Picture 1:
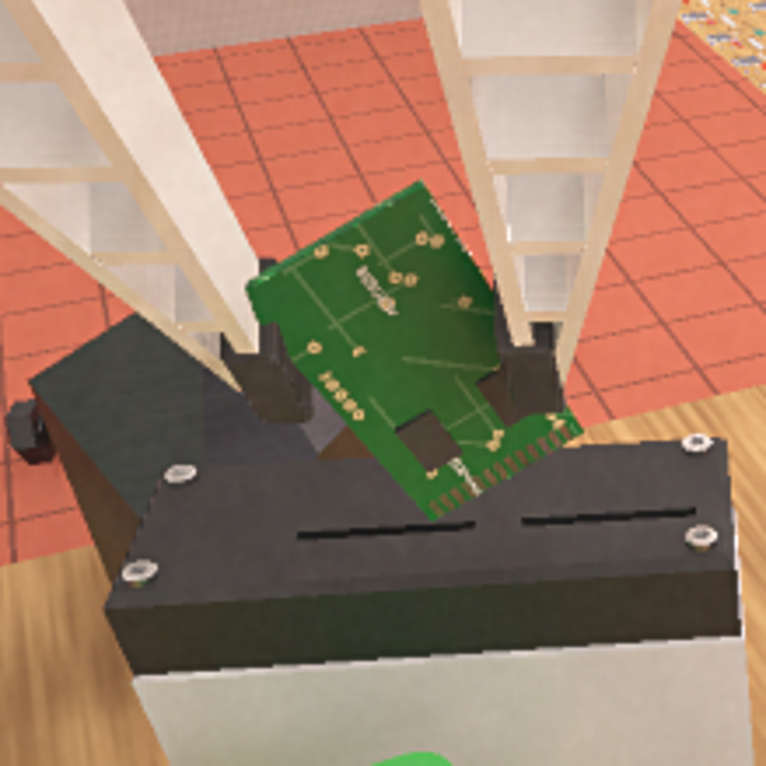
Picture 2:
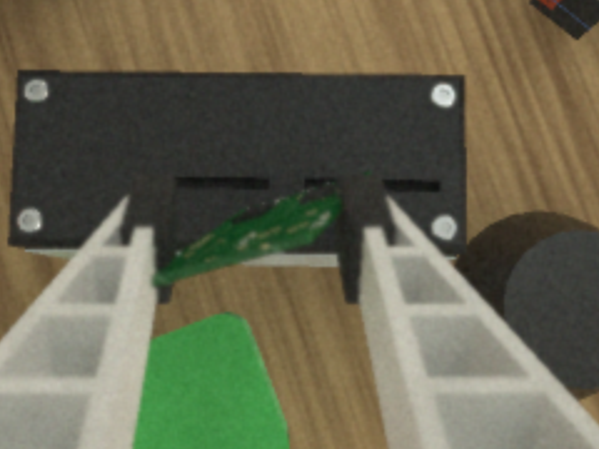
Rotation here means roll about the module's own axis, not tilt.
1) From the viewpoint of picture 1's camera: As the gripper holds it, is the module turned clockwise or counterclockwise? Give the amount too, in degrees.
counterclockwise, 20.3 degrees
